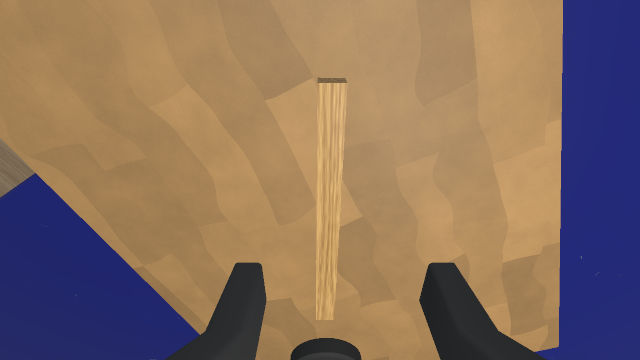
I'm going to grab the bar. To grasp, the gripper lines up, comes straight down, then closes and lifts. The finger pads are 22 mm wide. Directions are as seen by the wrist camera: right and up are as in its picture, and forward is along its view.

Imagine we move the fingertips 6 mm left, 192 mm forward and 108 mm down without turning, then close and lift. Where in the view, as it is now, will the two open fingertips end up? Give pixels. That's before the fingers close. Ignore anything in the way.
[294, 319] and [351, 319]

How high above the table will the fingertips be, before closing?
15 mm

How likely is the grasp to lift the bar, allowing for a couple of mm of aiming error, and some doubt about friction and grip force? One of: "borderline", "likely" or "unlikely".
likely

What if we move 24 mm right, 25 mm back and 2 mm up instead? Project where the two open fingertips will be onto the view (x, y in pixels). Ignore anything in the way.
[332, 307] and [539, 307]

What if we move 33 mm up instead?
[264, 195] and [423, 195]

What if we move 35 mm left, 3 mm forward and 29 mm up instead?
[176, 206] and [331, 205]

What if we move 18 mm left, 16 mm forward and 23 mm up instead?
[229, 217] and [368, 217]

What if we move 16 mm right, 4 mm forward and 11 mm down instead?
[307, 308] and [460, 308]

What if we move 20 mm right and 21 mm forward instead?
[318, 266] and [450, 266]
